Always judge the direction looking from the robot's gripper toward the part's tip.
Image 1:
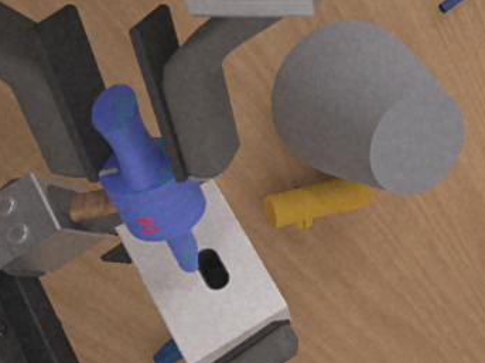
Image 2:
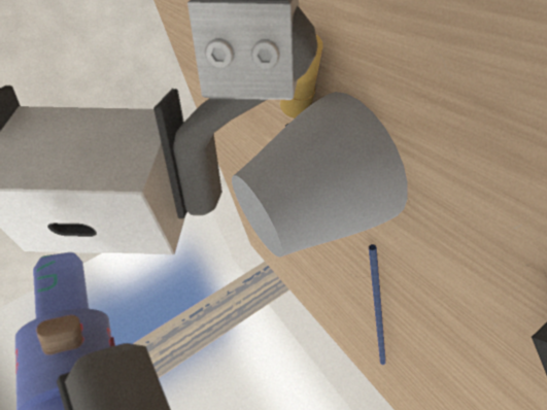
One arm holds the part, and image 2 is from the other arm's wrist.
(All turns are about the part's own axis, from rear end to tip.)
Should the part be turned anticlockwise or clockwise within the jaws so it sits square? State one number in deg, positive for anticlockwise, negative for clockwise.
-18.1
